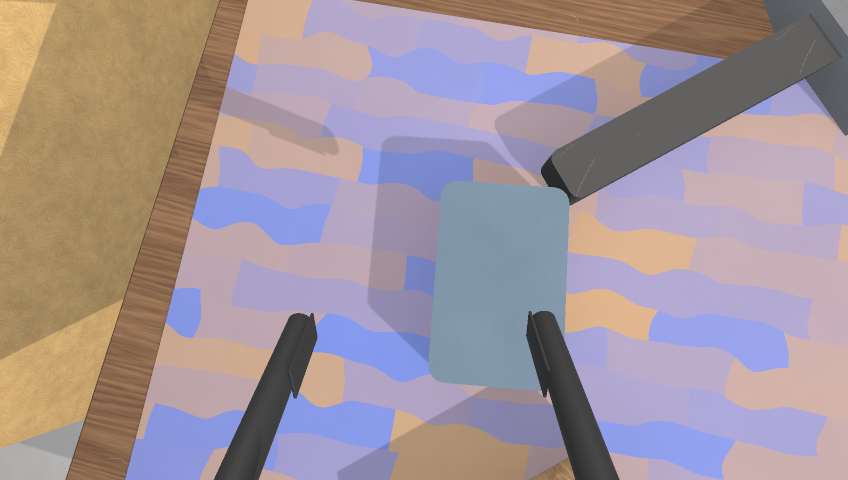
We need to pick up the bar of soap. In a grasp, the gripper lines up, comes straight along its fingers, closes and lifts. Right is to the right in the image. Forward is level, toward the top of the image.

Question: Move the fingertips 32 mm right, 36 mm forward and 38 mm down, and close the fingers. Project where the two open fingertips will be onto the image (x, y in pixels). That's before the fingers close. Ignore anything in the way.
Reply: [415, 236] and [582, 233]

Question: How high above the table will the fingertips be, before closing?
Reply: 40 mm

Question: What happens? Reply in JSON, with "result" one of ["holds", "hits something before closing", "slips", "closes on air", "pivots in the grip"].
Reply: {"result": "closes on air"}

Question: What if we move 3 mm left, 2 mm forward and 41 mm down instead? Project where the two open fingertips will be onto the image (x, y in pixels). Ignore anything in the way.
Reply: [334, 313] and [500, 311]

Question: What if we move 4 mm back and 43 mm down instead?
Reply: [342, 326] and [507, 325]
